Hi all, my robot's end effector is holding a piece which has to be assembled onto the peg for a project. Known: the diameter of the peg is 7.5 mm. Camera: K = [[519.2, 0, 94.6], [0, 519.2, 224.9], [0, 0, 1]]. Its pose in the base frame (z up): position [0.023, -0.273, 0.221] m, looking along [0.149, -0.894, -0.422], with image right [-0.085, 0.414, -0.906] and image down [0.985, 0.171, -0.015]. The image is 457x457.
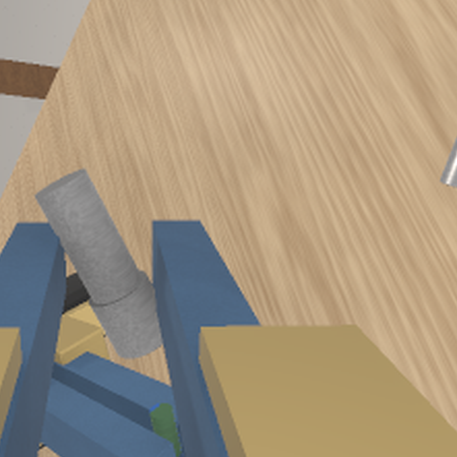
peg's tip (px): [161, 410]
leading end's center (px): [145, 338]
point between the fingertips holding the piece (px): [108, 254]
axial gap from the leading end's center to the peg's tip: 27 mm
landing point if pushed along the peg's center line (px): [162, 415]
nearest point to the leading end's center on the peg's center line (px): [144, 335]
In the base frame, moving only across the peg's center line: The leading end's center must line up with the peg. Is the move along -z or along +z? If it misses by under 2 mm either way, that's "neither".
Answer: neither
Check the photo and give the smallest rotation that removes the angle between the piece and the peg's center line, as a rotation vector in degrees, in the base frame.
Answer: [-2, -13, -7]
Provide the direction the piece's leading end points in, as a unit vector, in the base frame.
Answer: [0.84, 0.13, -0.53]
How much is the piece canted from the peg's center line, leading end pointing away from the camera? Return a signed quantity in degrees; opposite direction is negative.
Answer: -1.6
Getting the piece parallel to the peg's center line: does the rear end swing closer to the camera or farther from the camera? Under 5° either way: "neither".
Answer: neither
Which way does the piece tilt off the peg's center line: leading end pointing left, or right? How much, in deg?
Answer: right, 14.7°
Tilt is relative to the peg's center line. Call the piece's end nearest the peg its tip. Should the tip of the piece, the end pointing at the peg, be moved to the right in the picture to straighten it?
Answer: No
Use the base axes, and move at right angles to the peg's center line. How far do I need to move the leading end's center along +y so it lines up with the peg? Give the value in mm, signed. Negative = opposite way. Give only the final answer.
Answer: -2
